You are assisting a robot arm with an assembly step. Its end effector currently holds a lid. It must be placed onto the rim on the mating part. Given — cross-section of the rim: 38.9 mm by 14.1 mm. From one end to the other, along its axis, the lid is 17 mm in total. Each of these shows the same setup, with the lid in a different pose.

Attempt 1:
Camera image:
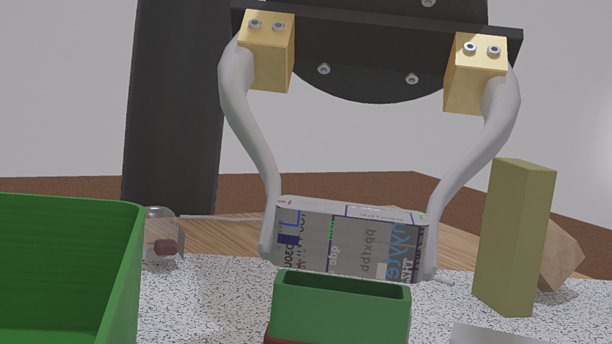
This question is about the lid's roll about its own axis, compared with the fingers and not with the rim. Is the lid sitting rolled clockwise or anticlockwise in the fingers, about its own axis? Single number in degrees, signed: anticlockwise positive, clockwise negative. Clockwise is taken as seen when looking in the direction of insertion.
0
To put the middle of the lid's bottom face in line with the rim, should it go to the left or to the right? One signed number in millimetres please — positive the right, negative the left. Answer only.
0
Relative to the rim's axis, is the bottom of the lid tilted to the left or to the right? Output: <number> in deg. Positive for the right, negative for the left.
0
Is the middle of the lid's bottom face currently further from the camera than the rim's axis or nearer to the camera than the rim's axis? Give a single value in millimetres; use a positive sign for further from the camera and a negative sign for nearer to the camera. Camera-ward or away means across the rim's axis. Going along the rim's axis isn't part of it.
0
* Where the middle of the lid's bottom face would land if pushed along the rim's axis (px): [343, 284]

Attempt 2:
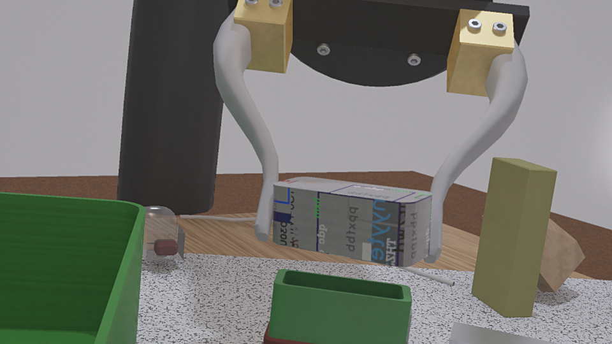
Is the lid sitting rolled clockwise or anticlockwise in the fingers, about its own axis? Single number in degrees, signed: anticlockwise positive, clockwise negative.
-27
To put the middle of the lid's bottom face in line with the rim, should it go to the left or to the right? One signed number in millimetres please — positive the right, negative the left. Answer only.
0
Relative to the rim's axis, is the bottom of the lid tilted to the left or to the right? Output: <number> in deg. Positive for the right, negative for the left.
5
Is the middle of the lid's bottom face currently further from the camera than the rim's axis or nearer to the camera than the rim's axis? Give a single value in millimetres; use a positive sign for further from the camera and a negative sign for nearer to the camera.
-6
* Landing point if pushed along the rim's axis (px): [343, 292]

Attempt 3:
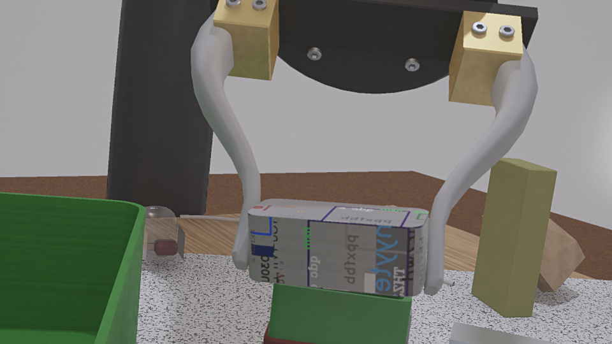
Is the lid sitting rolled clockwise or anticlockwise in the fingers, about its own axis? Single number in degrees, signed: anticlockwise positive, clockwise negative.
-11
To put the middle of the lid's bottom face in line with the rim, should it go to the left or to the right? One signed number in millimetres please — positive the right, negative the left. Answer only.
2
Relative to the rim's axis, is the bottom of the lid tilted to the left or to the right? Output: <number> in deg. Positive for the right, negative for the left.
6
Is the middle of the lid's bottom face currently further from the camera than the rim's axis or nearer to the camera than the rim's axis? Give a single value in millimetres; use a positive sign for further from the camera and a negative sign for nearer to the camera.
-26
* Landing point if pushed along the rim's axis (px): [332, 317]
